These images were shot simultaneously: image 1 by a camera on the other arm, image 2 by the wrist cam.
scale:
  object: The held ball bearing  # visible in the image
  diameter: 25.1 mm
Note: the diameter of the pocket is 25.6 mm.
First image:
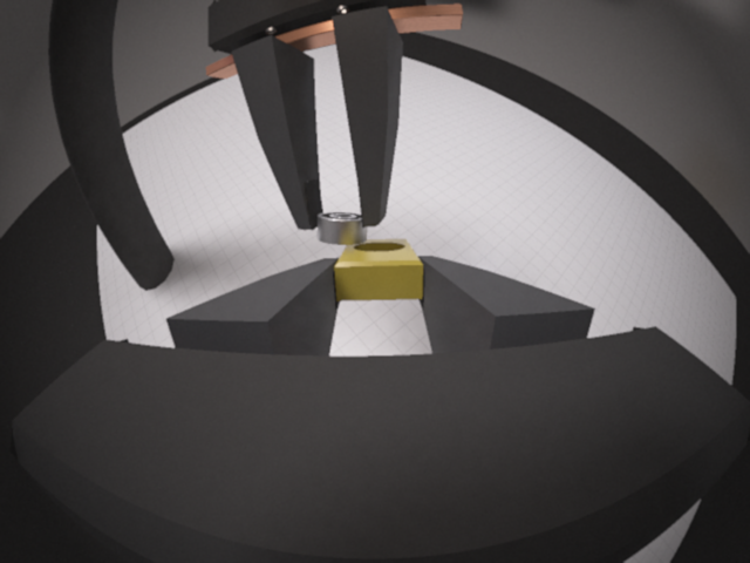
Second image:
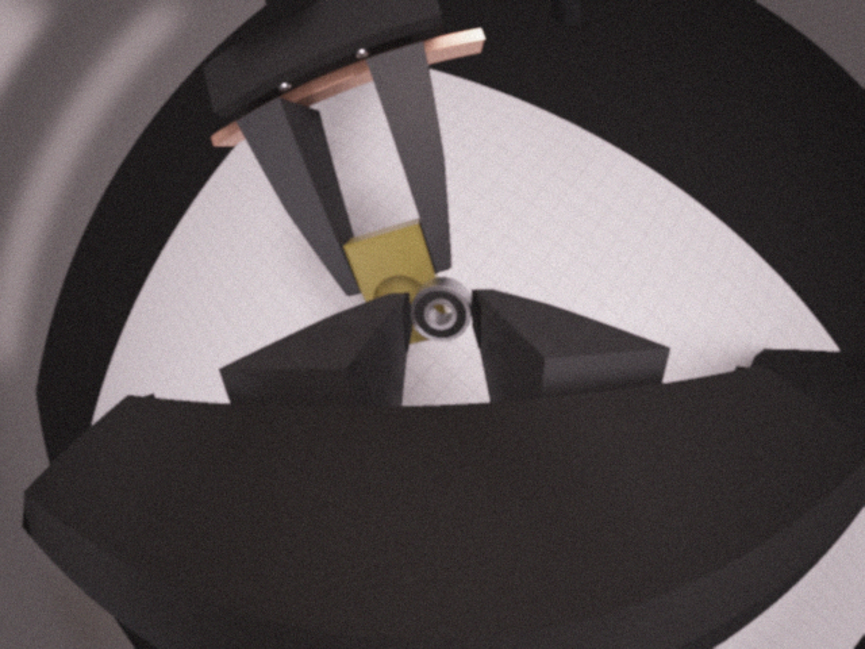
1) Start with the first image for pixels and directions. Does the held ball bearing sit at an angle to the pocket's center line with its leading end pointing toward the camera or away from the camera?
away

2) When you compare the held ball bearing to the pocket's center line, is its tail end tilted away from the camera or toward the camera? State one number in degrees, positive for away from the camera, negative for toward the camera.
-4.6

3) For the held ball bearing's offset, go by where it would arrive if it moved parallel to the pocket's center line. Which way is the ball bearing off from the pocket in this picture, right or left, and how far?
Left, 19 mm

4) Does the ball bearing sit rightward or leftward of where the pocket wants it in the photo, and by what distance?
Leftward, 19 mm

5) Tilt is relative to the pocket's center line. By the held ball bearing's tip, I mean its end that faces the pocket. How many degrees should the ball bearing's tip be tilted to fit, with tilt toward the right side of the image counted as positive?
5.2°

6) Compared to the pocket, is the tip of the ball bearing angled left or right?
Left.

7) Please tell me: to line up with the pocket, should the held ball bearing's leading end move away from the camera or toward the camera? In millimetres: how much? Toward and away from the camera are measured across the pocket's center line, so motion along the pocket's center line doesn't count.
toward, 5 mm

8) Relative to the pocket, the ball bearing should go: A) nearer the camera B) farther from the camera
A
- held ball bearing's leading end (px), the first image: (341, 238)
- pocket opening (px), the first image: (379, 246)
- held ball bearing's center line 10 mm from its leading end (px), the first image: (342, 219)
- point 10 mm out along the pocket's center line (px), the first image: (378, 226)
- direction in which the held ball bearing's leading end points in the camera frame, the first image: [-0.07, 0.93, 0.37]
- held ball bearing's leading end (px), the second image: (443, 303)
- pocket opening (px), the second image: (400, 301)
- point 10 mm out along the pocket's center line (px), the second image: (398, 311)
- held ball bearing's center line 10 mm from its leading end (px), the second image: (440, 313)
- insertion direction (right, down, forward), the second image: [0.04, -0.48, 0.87]
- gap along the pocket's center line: 4 mm
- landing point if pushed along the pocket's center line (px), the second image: (443, 300)
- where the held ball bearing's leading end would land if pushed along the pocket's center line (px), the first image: (342, 245)

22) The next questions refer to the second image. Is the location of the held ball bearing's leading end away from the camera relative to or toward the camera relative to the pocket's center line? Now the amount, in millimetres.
toward, 4 mm

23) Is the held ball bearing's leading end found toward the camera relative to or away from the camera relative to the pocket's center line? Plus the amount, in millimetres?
toward, 4 mm

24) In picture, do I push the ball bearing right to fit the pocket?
No

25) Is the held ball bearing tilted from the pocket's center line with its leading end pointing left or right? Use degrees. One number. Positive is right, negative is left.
6.8
